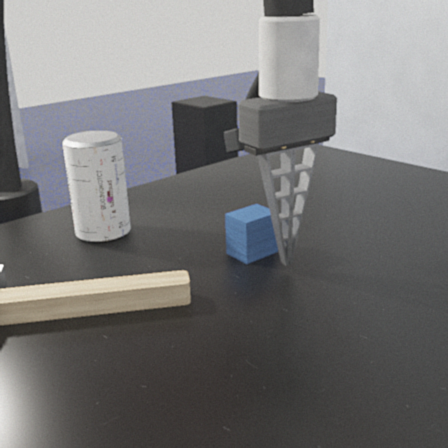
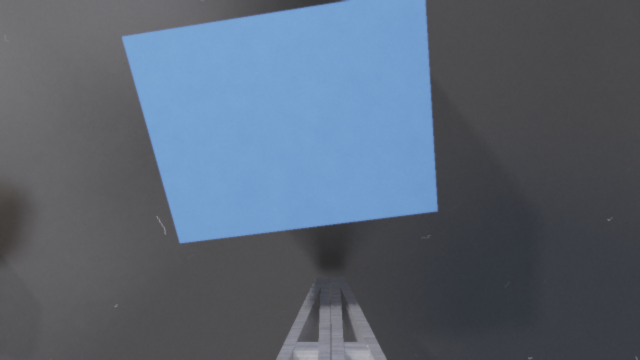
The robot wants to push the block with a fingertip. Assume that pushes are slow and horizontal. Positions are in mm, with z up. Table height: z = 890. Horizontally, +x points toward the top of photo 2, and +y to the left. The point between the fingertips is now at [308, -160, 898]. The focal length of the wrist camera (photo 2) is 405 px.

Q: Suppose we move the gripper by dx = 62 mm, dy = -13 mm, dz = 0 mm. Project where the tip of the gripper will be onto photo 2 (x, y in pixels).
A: [383, 73]

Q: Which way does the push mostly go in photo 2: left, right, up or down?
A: up

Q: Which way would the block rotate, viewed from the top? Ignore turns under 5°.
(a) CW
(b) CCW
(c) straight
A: b

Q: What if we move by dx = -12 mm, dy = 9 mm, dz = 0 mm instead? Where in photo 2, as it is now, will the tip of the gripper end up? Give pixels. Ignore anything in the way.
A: [302, 323]

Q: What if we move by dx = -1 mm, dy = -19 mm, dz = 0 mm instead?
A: [393, 293]
